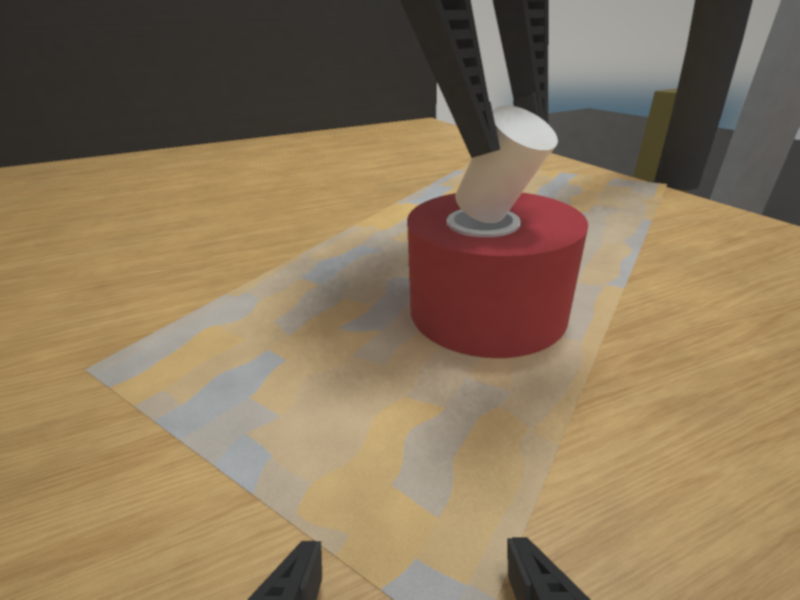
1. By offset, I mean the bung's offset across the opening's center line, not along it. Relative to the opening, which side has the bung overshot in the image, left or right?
Left
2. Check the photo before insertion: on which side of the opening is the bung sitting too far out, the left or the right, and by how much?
The left, 1.7 mm
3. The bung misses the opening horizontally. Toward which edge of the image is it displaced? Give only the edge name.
left
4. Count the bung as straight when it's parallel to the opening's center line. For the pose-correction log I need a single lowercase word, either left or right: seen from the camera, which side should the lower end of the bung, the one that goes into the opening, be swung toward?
right
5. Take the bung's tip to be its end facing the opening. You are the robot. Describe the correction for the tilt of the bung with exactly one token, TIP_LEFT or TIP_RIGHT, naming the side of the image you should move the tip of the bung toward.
TIP_RIGHT
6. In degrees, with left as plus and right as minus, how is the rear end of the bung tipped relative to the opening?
-22°
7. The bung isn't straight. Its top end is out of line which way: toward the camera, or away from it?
toward
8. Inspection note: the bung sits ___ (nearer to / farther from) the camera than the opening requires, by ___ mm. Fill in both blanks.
Farther from, 3.8 mm
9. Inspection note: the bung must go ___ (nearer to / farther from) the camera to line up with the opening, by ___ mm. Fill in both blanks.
Nearer to, 3.8 mm
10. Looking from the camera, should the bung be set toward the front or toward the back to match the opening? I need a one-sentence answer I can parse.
It should be set toward the front.
